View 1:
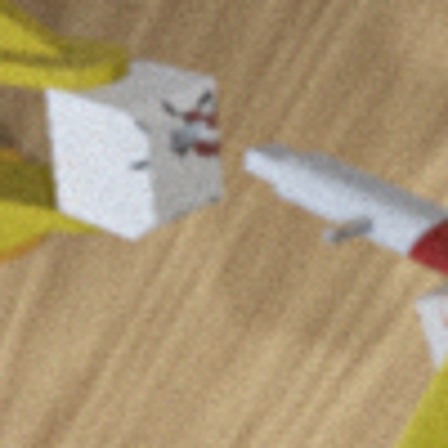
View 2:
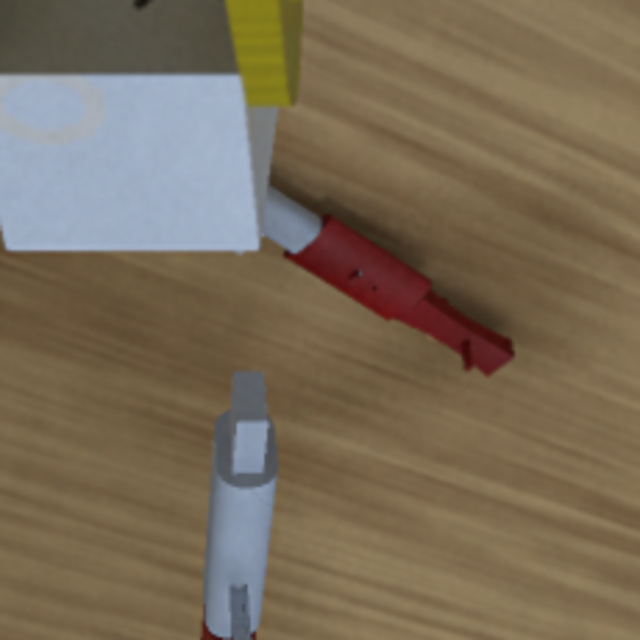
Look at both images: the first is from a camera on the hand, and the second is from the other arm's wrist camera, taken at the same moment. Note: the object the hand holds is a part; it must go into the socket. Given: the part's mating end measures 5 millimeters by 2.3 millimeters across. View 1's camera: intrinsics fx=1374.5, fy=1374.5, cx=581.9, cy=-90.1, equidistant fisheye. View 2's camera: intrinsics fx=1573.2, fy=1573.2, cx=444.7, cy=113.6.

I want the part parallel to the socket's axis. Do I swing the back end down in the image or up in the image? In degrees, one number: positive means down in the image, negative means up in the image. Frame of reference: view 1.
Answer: -7
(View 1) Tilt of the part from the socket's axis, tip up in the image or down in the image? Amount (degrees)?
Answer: 7° up
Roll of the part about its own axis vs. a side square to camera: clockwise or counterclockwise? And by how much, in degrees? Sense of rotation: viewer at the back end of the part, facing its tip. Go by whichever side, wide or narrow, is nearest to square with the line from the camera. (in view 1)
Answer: Hard to tell from this view: somewhere between 3° counterclockwise and 40° counterclockwise. A closer look or another angle would help.
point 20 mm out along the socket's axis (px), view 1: [310, 172]
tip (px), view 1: [261, 155]
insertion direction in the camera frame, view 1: [-0.86, -0.10, 0.50]
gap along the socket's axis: 17 mm
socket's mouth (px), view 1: [186, 135]
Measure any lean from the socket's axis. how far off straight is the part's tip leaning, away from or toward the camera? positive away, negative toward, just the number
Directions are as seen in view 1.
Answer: -3°
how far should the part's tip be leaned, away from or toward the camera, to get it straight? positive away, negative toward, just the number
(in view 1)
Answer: +3°
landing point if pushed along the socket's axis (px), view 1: [159, 124]
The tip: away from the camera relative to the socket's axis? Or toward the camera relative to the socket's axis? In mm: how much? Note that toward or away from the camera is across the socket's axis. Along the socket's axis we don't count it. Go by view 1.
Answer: 5 mm toward
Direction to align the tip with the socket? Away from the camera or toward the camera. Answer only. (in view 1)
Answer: away
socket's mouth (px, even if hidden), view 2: [199, 185]
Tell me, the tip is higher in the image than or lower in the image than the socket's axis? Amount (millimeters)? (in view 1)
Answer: 0 mm
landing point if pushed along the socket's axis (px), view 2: [231, 228]
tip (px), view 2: [250, 396]
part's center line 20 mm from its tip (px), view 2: [235, 560]
